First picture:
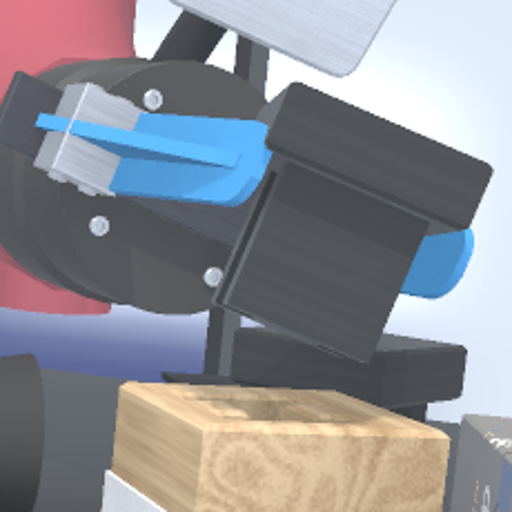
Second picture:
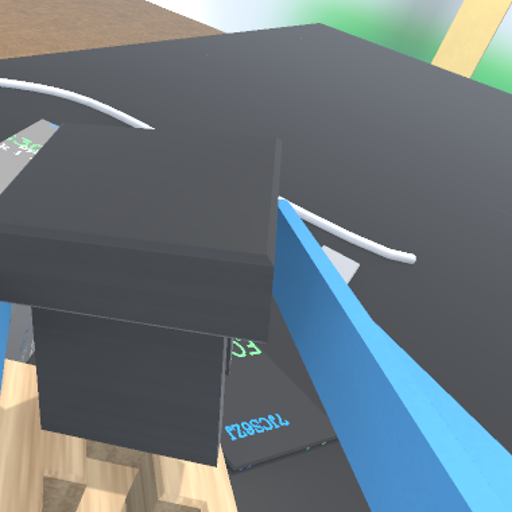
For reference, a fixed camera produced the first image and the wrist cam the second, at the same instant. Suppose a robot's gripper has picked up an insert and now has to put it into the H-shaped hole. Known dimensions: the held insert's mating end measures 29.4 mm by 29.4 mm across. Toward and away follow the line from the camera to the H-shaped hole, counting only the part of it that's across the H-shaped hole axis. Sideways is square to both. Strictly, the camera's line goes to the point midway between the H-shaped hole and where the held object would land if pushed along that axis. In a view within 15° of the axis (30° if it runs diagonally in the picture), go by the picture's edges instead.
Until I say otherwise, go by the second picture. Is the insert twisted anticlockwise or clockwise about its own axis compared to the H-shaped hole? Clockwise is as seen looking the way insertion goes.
clockwise
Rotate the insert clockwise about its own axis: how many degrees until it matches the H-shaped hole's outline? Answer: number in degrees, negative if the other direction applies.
-17.4
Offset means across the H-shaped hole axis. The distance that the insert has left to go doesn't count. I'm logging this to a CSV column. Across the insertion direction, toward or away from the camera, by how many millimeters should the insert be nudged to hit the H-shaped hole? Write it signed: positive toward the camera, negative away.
2.1
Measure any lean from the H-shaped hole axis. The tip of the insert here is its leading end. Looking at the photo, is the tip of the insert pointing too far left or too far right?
It's pointing too far right.
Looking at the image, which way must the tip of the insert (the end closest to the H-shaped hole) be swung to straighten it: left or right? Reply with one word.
left
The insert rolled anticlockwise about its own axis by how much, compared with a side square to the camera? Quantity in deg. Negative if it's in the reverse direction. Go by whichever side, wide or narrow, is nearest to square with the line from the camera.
-11.7
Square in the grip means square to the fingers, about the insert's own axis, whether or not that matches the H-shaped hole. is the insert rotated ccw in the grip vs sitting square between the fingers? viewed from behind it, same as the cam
no
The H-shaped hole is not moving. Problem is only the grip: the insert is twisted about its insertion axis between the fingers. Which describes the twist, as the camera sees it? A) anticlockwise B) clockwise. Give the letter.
B
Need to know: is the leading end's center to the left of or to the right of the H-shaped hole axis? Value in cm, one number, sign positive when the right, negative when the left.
-0.17
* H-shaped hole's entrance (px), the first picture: [268, 407]
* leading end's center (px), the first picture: [285, 331]
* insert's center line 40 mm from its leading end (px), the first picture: [365, 146]
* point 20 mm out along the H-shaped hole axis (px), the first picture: [278, 309]
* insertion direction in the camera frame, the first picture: [-0.09, 0.99, 0.13]
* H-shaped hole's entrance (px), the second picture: [122, 459]
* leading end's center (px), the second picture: [143, 385]
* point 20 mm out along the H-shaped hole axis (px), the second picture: [156, 379]
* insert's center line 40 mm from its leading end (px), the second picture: [143, 189]
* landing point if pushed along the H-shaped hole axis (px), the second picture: [117, 447]
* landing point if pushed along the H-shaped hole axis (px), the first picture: [277, 409]
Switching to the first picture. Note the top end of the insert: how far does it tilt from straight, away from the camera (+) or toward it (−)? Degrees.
7.9°
